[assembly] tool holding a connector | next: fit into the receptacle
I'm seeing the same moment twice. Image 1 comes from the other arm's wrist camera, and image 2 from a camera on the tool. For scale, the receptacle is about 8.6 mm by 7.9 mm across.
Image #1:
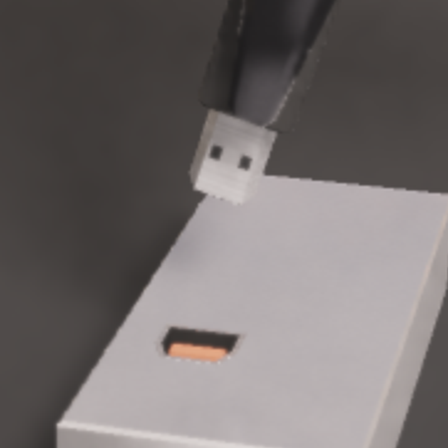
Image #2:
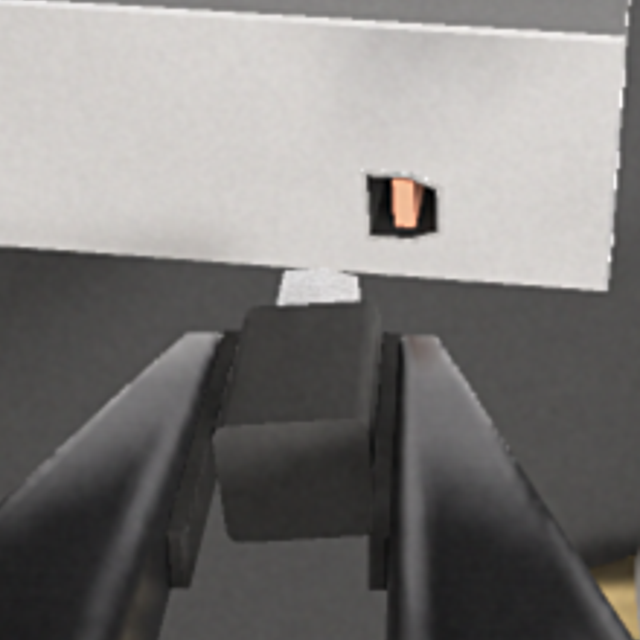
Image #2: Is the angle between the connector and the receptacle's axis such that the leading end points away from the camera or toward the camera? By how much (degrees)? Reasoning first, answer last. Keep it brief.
If it were straight, the connector would be seen about 43° from end-on
It's seen about 24° from end-on
Its back end leans 43 - 24 = 19° toward the camera, so its leading end points away from the camera
Answer: 19° away
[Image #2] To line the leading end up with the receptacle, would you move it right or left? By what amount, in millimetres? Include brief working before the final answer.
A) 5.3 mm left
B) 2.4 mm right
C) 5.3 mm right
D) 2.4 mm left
Leading end at (324, 303), receptacle at (402, 208)
Gap along the axis ≈ 18.5 mm
Pushed straight in, it lands at (356, 196)
Its miss has a component of 47.7 px left
Scale that way ≈ 8.92 px/mm
Offset = 47.7 / 8.92 = 5.3 mm
Answer: C
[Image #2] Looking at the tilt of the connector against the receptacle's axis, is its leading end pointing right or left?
left
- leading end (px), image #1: (222, 182)
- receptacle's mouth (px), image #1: (197, 344)
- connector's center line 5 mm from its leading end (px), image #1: (234, 147)
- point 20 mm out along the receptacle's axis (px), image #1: (202, 185)
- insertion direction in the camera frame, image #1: [-0.02, 0.88, 0.48]
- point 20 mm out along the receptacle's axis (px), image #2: (372, 325)
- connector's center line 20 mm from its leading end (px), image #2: (310, 392)
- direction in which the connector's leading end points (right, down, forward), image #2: [-0.04, -0.42, 0.91]
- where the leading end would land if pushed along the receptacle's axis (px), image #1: (217, 328)
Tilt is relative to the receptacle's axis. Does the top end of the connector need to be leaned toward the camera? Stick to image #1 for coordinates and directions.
No
